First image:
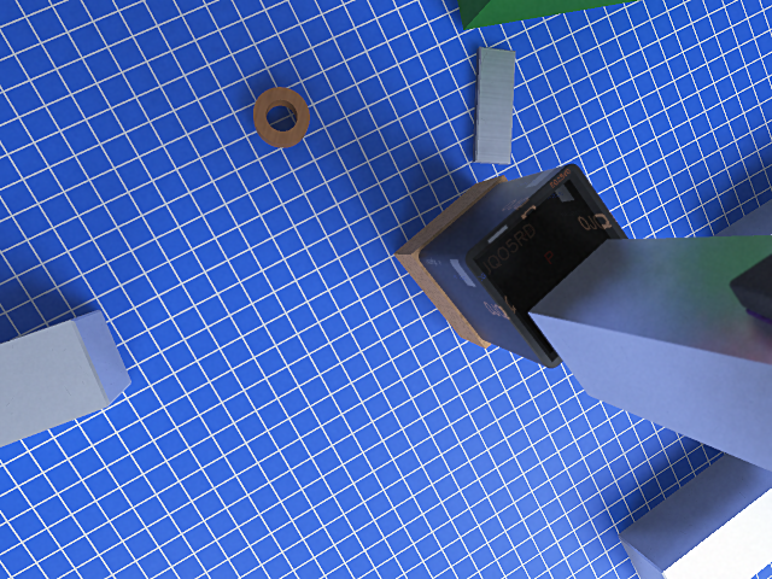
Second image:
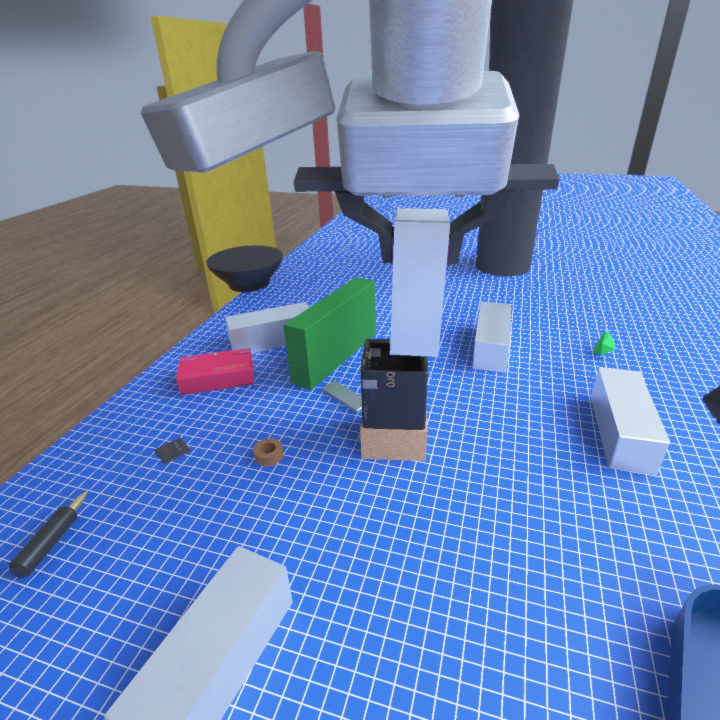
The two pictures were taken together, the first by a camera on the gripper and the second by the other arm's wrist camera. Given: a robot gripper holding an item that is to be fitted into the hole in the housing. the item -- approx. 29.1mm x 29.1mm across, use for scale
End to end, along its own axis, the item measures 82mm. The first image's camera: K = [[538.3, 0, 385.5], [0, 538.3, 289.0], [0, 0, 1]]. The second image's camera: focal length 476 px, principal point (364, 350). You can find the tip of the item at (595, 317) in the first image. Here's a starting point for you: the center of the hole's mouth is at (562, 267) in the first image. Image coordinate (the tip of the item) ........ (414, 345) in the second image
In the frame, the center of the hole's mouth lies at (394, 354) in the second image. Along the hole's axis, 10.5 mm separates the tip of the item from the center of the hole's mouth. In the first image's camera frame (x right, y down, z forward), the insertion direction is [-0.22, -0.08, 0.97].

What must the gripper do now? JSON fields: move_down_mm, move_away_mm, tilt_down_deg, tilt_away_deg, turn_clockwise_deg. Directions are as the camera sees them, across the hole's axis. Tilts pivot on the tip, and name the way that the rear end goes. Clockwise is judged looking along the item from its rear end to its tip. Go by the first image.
{"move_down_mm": -12.2, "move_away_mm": -5.6, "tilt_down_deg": 1, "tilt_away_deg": -3, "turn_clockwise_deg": -1}
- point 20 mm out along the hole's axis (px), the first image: (606, 270)
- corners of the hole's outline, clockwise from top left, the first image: (479, 259), (572, 177), (639, 274), (552, 354)
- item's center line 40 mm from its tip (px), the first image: (729, 343)
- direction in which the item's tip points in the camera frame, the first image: [-0.26, -0.07, 0.96]
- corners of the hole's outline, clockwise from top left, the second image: (370, 340), (421, 341), (422, 369), (366, 368)
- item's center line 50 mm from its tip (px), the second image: (418, 269)
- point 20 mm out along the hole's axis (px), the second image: (394, 327)
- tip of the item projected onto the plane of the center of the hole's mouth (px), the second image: (413, 359)
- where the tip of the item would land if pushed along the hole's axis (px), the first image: (573, 312)
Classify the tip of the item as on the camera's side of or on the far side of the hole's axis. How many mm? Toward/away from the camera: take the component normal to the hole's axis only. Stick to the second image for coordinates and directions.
camera's side, 5.4 mm
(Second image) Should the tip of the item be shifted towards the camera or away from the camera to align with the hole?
away
